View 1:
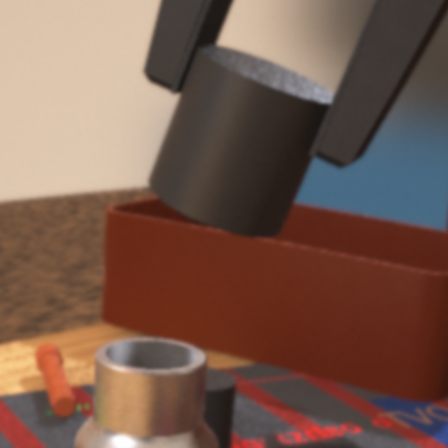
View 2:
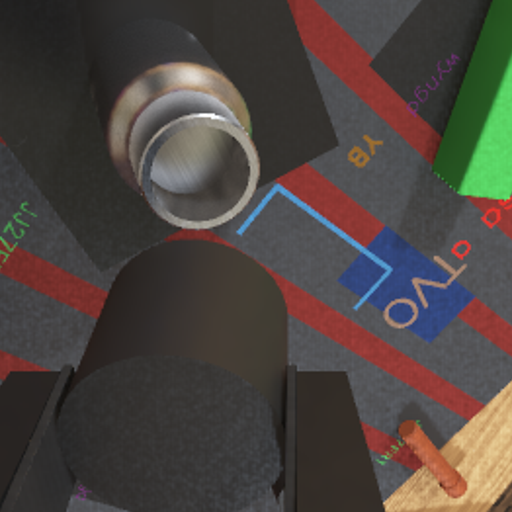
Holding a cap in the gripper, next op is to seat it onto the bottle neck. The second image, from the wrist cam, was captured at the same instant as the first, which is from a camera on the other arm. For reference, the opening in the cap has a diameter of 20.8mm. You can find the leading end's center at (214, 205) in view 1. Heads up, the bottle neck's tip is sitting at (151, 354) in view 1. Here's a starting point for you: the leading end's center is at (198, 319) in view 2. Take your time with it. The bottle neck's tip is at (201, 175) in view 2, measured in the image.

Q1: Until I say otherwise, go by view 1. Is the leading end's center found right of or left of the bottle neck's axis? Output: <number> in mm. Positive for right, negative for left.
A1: +9.0
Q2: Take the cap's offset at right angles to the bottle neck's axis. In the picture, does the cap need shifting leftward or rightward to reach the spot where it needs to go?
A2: It needs shifting leftward.
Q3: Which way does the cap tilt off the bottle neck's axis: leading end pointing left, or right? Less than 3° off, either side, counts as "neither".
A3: left
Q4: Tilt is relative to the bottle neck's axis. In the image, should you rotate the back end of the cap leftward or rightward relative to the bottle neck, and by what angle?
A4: Leftward, 16°
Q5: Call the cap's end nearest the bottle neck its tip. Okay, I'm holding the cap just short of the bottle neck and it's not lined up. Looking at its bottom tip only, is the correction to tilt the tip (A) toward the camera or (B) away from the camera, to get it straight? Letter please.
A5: A
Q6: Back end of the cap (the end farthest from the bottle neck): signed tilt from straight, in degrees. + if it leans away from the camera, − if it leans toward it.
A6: -8°
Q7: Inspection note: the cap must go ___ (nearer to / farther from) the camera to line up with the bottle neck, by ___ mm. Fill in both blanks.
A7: Nearer to, 6.3 mm
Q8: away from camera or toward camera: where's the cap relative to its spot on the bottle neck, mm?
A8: away from camera, 6.3 mm
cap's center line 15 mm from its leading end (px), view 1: (247, 124)
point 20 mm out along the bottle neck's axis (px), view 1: (158, 238)
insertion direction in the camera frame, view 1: [-0.08, 0.93, 0.36]
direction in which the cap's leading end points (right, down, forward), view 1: [-0.36, 0.81, 0.45]
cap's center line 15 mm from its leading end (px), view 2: (184, 389)
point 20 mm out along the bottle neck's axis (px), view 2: (232, 236)
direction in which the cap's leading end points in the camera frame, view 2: [0.00, -0.59, 0.81]
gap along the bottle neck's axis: 25.1 mm
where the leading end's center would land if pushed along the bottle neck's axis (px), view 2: (166, 232)
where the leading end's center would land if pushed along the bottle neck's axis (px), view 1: (204, 346)
